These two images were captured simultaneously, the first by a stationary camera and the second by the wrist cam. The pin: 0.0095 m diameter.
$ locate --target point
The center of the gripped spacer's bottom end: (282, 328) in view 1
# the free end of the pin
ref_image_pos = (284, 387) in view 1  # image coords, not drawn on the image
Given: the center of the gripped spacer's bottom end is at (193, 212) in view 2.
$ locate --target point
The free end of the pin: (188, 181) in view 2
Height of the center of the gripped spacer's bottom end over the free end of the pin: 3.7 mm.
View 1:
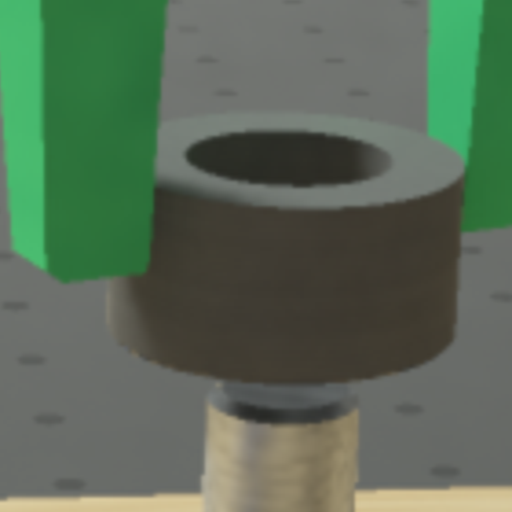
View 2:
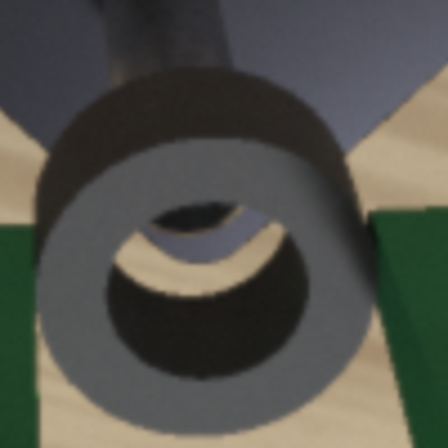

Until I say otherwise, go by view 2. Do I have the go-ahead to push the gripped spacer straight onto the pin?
Yes. It's lined up and straight, so guide it straight on.
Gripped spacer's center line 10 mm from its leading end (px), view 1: (289, 174)
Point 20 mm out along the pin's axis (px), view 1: (299, 76)
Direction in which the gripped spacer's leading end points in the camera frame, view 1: [-0.08, 0.97, 0.24]
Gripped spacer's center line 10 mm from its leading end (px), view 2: (206, 285)
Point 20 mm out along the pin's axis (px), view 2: (212, 329)
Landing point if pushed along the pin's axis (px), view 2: (189, 187)
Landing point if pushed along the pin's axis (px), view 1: (279, 385)
